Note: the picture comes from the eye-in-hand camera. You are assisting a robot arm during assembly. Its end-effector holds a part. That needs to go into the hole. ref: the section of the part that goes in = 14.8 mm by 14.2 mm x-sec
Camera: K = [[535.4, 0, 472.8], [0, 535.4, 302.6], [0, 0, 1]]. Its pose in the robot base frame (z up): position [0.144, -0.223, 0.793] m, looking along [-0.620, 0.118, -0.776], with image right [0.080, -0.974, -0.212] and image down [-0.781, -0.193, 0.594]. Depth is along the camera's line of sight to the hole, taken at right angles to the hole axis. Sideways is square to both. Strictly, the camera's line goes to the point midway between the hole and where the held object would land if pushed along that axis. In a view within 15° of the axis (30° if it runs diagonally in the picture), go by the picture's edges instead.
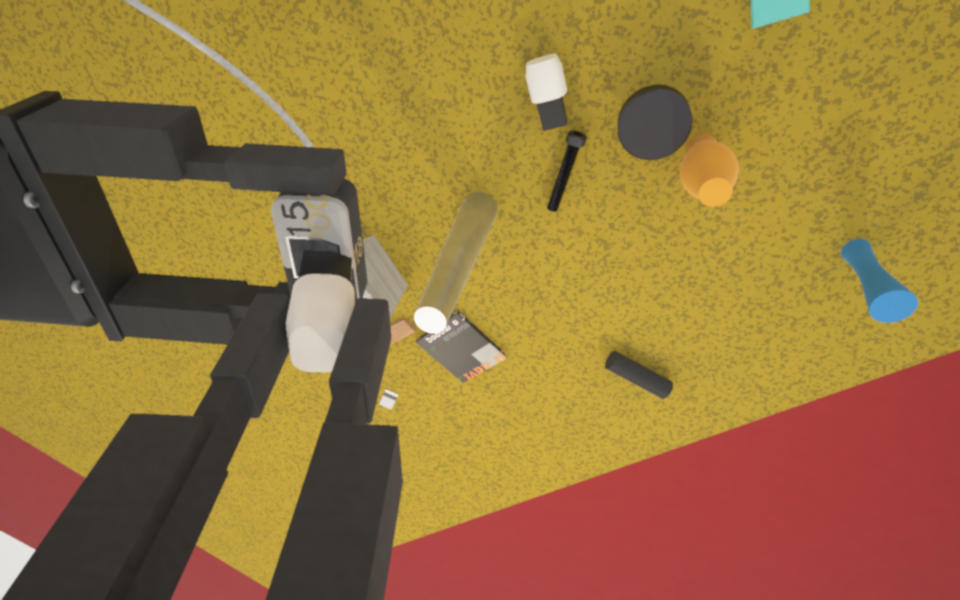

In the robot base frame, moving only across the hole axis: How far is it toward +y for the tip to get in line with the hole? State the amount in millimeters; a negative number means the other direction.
4
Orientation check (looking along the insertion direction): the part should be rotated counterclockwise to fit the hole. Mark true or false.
True
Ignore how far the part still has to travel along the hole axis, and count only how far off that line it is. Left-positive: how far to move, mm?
5 mm
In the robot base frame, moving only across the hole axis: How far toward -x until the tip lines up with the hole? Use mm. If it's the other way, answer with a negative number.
-3
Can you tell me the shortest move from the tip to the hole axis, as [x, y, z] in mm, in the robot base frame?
[2.6, 4.1, 0.7]
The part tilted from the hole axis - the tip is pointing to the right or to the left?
Left
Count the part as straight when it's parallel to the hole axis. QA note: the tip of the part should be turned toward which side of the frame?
Right
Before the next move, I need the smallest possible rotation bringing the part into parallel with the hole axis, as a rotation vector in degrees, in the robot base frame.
[-10, 0, 0]
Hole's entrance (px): [315, 258]
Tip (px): [328, 268]
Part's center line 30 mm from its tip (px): [320, 330]
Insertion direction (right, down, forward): [0.04, -0.62, 0.78]
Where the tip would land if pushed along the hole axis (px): [329, 266]
